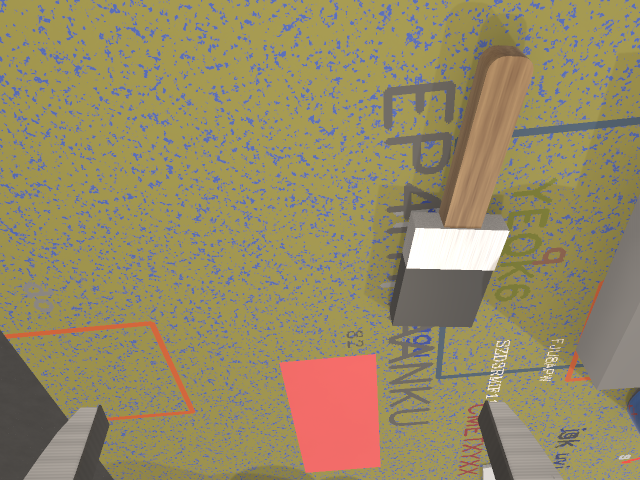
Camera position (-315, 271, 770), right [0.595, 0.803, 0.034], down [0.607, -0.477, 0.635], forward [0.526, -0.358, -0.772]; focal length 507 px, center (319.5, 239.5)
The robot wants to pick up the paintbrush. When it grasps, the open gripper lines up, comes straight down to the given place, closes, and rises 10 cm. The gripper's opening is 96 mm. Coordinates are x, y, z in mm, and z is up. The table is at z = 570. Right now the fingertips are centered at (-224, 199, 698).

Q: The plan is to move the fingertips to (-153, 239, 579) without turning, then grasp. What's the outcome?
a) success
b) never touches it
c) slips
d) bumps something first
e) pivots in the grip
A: a

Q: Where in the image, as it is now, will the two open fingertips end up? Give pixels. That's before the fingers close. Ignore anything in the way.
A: (353, 223) and (549, 224)
